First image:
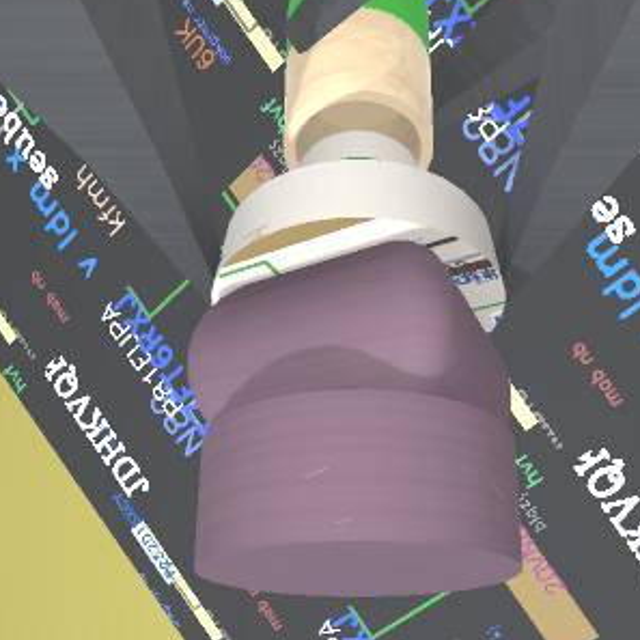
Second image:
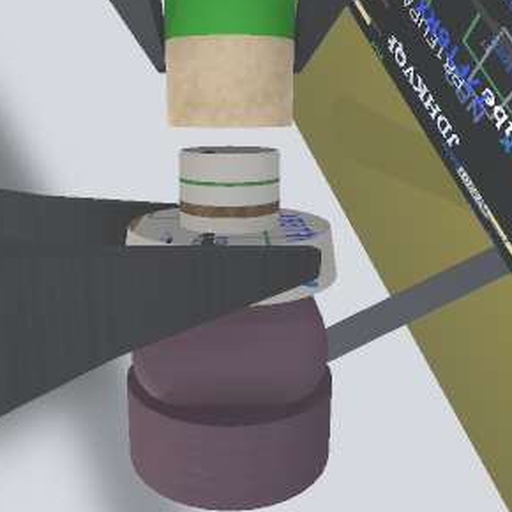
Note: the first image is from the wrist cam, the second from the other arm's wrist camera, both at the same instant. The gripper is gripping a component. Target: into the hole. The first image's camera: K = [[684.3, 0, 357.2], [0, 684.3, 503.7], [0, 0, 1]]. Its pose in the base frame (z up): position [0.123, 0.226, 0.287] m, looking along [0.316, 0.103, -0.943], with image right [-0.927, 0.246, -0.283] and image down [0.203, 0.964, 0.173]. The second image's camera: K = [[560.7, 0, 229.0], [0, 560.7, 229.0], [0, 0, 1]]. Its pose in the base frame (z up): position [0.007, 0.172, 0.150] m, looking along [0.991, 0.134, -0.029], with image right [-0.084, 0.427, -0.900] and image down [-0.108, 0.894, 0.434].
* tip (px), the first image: (358, 177)
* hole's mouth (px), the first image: (358, 153)
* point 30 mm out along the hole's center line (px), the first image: (358, 274)
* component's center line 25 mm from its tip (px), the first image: (358, 280)
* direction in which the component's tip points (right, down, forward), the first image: [0.00, -0.96, 0.26]
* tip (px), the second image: (229, 149)
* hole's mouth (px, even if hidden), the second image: (229, 125)
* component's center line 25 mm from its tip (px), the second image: (229, 242)
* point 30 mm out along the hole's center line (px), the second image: (229, 237)
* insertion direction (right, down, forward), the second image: [0.00, -0.98, -0.22]
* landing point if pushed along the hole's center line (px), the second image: (229, 125)
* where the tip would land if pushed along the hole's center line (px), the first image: (358, 153)
